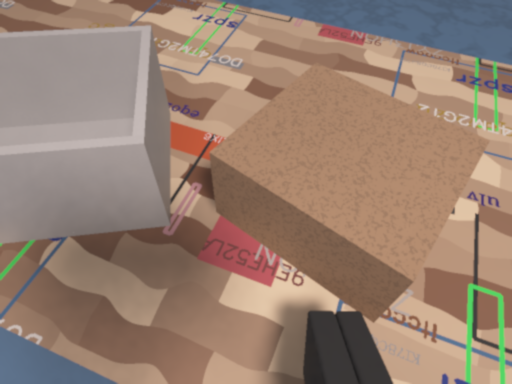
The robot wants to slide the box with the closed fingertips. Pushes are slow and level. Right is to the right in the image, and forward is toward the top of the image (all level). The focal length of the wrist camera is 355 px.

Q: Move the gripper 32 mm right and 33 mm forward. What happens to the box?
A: It slides, and turns counterclockwise by about 25° (seen from above).

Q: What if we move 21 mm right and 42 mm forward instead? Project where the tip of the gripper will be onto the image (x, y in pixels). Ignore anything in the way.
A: [371, 232]

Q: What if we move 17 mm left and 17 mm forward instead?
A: [276, 292]

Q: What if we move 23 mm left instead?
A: [261, 342]
